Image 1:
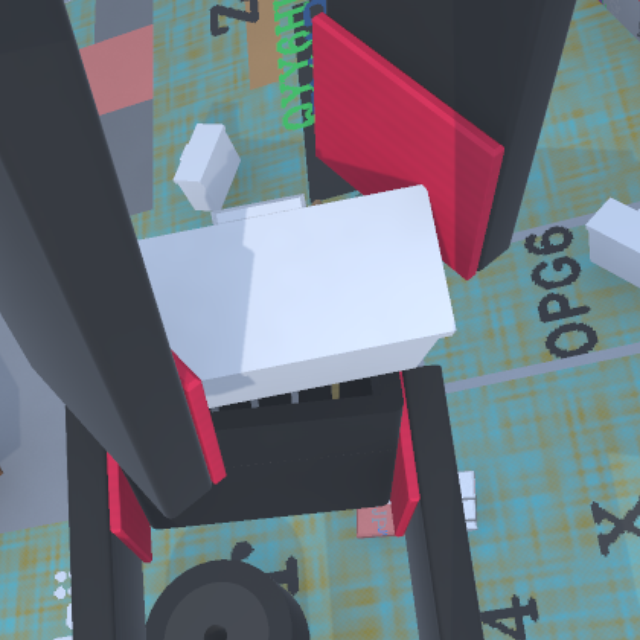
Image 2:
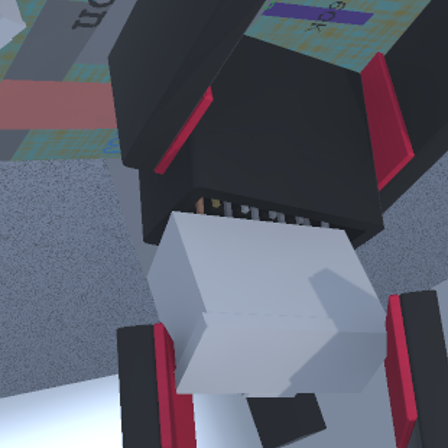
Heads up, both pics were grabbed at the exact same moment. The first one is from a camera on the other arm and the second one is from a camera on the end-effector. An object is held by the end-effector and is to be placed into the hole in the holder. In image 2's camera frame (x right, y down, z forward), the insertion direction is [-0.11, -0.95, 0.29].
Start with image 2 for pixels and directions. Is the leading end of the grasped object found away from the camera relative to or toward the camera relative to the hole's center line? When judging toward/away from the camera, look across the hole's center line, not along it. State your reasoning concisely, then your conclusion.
Image 2: leading end at [246, 251], hole at [266, 234]
Image 1: leading end at [280, 336], hole at [248, 355]
Let g be the gap along the axis, d the offset away from image 2's camera, and s the offset to the right in image 2
s ≈ -2.7 mm
In image 2 it looks 1.9 mm out along the axis: 0.9 g + 0.44 d + 0.01 s = 1.9
In image 1 it looks 3.3 mm across the axis (right is positive): -0.49 d - 0.87 s = 3.3
Solving: g = 3.1 mm, d = -1.9 mm
Answer: Toward
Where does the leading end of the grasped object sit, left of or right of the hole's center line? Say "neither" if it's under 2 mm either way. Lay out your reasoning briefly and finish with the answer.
Leading end at [246, 251], hole at [266, 234]
Gap along the axis ≈ 3.1 mm
Pushed straight in, it lands at [244, 229]
Its miss has a component of 20.7 px left
Scale that way ≈ 7.65 px/mm
Offset = 20.7 / 7.65 = 2.7 mm
Answer: Left
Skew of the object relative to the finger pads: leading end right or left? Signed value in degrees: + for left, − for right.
+13
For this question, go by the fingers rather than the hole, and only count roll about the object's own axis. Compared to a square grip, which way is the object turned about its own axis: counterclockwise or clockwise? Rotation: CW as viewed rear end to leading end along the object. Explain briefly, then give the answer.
Across its leading end, its midline runs from [158, 243] to [326, 258]
Square in the fingers, that would run from [156, 278] to [334, 225]
So it's rolled about 29° clockwise
Answer: Clockwise
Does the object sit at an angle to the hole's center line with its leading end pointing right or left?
Left
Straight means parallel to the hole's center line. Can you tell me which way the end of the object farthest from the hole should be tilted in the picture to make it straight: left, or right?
Left
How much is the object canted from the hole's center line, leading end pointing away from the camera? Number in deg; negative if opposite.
+18
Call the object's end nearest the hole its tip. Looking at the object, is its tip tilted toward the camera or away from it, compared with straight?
away
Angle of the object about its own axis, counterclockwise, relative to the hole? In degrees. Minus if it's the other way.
+5
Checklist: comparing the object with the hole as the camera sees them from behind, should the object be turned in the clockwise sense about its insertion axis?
Yes
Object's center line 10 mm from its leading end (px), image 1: [277, 314]
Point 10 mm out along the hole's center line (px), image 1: [238, 296]
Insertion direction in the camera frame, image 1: [0.04, 0.42, 0.91]
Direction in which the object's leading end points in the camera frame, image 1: [0.01, 0.06, 1.00]
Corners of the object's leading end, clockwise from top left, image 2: [171, 209], [343, 228], [310, 286], [146, 275]
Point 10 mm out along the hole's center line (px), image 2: [273, 304]
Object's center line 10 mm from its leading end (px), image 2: [269, 308]
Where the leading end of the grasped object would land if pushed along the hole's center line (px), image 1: [282, 353]
